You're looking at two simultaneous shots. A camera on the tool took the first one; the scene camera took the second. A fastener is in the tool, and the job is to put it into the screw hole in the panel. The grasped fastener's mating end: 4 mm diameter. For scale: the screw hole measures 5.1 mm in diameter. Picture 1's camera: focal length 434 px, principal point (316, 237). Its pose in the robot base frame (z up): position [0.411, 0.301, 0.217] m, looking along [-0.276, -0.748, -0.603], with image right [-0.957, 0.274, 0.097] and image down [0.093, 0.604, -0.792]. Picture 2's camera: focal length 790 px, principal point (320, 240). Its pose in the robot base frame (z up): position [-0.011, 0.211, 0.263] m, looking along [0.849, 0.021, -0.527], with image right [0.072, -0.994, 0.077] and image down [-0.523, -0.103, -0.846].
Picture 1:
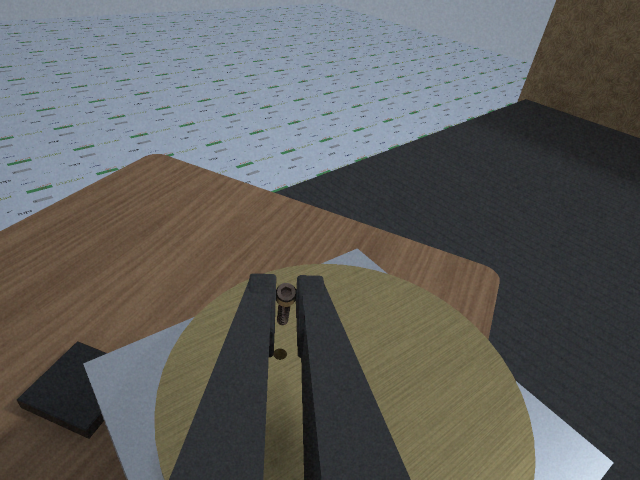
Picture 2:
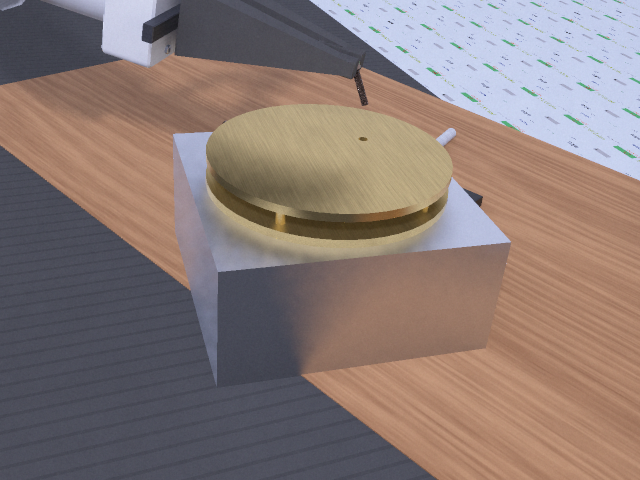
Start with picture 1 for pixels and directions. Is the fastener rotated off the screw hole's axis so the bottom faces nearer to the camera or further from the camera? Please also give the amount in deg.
further, 22 degrees

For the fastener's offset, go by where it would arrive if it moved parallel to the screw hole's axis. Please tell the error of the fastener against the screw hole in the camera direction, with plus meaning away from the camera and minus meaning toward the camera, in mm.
-1.0 mm
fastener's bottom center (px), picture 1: (282, 320)
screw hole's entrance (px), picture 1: (280, 354)
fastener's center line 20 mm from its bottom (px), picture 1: (285, 297)
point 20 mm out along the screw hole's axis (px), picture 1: (282, 317)
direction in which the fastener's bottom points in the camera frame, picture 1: [-0.11, 0.51, 0.85]
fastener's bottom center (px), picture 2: (365, 104)
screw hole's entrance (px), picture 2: (363, 139)
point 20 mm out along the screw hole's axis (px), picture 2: (367, 104)
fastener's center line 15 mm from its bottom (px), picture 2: (357, 78)
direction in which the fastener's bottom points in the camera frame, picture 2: [0.29, 0.86, 0.41]
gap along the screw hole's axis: 19.6 mm
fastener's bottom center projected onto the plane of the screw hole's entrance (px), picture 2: (361, 138)
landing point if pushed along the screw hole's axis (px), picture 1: (279, 356)

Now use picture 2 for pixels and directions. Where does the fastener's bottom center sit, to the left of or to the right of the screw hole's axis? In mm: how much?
left, 0.9 mm

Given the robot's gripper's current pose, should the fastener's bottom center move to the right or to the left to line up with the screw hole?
right
